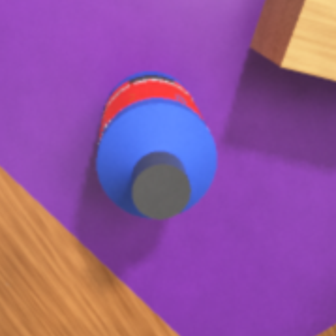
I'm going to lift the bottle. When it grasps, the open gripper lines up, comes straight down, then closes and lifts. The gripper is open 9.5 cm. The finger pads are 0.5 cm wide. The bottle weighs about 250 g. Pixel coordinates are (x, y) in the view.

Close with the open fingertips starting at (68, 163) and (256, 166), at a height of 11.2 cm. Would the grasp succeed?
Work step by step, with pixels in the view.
Way in: clear.
The fingers overlap it by 2.2 cm from their tips.
Width at the pads: 2.7 cm
Once gripped, the pads press on it head-on.
Weight: about 250 g
Center of mass: (152, 142), 0.6 cm horizontally from the middle of where it's gripped
The pads can hold that.
Answer: Yes.
